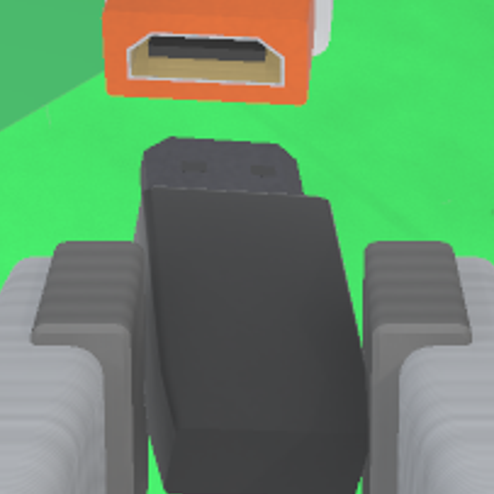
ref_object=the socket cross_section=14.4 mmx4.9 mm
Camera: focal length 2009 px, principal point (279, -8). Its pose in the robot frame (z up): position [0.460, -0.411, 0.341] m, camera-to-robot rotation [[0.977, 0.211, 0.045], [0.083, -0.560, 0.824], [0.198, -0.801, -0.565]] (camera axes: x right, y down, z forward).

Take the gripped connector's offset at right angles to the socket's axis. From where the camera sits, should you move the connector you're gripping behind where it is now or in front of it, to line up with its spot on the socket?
In front

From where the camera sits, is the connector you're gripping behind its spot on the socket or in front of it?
Behind

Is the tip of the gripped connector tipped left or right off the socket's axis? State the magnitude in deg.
11.8° left

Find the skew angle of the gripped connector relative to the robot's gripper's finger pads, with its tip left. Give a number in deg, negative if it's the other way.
7.1

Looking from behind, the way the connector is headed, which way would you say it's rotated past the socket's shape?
Clockwise.

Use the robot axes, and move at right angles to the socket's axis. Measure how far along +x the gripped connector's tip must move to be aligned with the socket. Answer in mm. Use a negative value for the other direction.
-3

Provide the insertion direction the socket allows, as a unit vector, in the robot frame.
[0.00, 1.00, 0.00]

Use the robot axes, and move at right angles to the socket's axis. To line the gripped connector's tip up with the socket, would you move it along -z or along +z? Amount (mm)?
1 mm +z

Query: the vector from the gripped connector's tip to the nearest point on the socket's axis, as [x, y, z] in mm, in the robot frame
[-3.0, 0.0, 0.6]
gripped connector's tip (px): (219, 157)
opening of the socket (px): (205, 58)
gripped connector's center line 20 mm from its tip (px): (244, 313)
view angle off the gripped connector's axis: 40.0°
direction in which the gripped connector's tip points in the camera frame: [-0.12, -0.57, 0.81]
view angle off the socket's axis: 36.5°
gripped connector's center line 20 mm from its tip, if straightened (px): (193, 311)
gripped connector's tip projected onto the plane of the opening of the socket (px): (234, 70)
